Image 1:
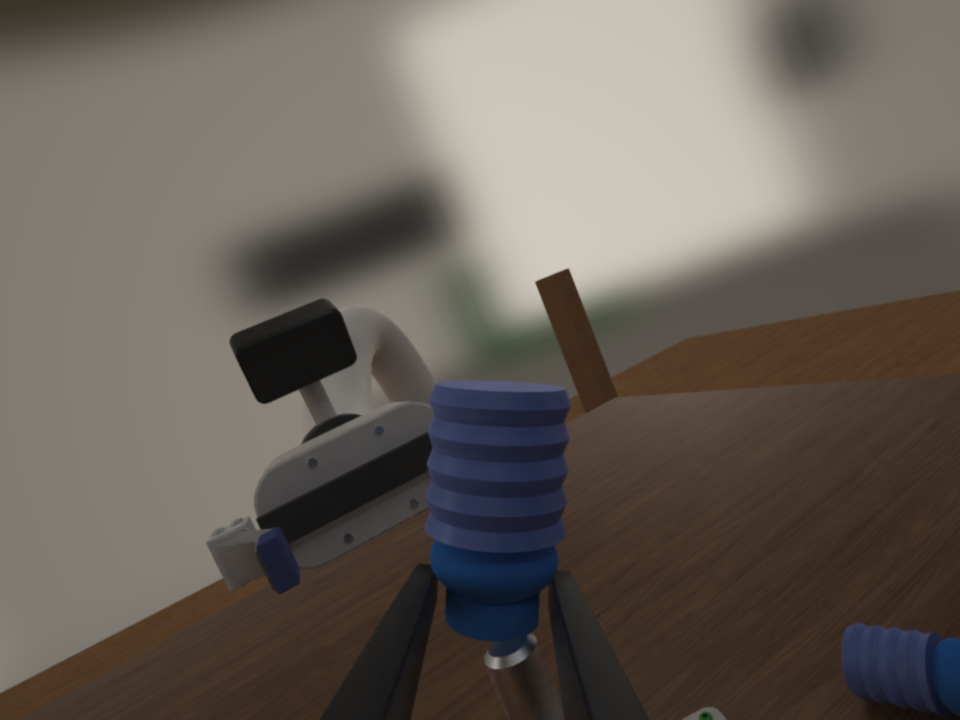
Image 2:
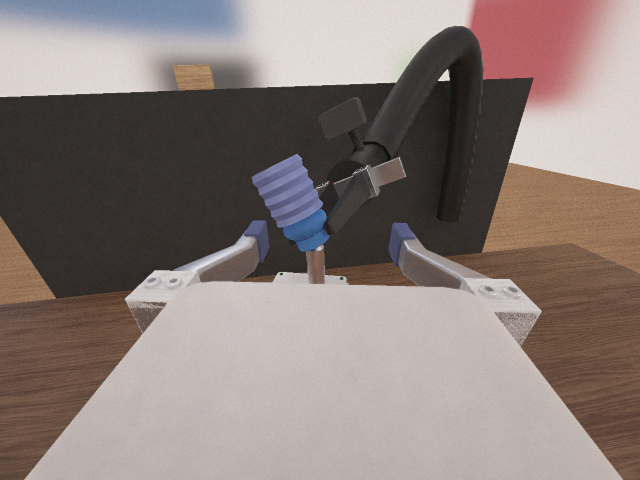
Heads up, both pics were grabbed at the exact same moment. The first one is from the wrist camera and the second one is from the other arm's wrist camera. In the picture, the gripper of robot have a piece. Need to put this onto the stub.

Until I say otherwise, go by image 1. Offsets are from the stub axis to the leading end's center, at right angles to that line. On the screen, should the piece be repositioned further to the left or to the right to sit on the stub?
It should be repositioned further to the right.
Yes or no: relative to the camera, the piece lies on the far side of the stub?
Yes
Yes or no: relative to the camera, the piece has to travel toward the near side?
Yes
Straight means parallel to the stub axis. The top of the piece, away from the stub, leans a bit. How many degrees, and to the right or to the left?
24° to the right
